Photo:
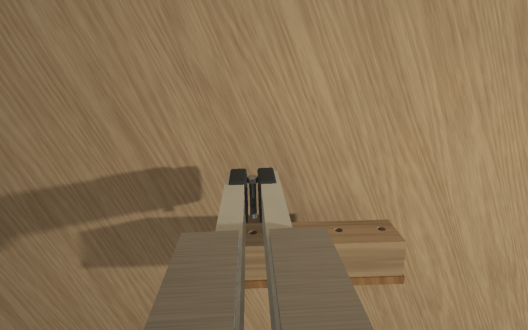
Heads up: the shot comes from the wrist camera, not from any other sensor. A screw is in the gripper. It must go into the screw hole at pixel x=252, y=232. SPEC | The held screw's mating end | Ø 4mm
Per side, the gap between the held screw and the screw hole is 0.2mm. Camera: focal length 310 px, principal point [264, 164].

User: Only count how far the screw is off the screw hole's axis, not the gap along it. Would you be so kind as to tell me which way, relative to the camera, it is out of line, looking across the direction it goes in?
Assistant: Away from the camera

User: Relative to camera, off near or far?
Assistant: Far

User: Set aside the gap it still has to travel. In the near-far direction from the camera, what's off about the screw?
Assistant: It's too far from the camera.
